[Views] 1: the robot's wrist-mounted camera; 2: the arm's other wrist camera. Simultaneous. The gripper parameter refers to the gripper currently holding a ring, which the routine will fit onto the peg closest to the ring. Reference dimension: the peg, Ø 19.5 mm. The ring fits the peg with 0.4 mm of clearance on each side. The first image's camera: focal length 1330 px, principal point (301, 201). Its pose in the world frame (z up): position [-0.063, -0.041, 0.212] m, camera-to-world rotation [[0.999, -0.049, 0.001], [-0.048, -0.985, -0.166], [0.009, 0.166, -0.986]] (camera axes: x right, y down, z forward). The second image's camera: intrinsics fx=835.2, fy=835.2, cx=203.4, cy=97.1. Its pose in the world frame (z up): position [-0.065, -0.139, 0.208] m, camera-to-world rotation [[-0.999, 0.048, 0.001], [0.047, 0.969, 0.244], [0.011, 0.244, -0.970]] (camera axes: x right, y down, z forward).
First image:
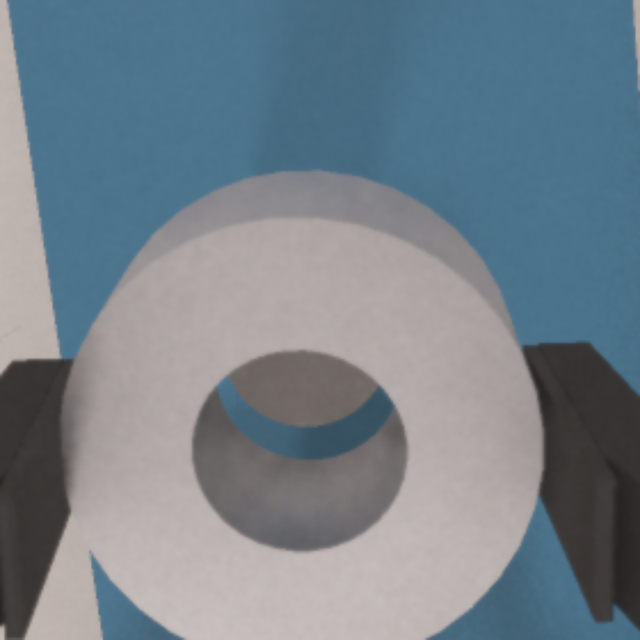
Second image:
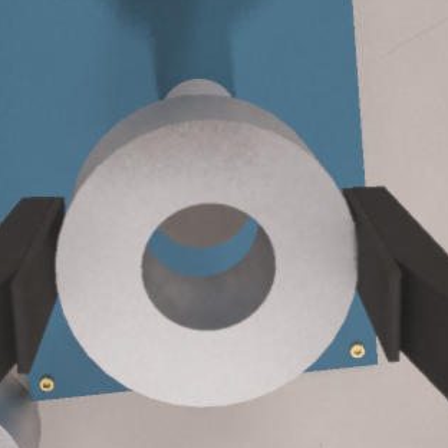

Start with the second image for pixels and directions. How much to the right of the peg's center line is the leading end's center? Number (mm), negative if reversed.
-0.1

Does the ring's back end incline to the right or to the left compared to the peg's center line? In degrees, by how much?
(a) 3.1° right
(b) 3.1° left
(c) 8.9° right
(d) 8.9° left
a

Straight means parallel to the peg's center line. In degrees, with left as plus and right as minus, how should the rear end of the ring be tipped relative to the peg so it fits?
+3.1°

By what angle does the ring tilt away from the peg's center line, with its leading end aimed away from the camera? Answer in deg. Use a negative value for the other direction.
+3.5

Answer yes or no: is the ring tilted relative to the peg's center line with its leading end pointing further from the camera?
Yes

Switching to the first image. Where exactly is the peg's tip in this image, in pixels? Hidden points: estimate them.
(306, 346)

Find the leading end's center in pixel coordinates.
(308, 373)

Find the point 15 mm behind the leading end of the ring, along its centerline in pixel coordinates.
(302, 427)

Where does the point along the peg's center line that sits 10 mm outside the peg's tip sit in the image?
(307, 371)

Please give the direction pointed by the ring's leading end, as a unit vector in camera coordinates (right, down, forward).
[0.04, -0.23, 0.97]

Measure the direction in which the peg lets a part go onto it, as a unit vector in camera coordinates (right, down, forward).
[-0.01, -0.17, 0.99]

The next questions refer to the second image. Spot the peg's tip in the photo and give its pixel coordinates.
(200, 199)

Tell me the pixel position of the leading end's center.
(200, 221)

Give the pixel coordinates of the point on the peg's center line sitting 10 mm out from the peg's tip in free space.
(201, 220)

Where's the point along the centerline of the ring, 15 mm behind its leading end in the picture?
(206, 253)

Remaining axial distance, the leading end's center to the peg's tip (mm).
10.6 mm

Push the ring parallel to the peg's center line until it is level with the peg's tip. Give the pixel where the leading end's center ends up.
(200, 199)

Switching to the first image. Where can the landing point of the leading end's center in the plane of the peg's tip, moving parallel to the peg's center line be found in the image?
(306, 346)

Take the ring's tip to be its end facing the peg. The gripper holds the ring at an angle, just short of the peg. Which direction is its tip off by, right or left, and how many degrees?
Right, 3.2 degrees

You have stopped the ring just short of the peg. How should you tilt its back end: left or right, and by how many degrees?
Right, 3.2°
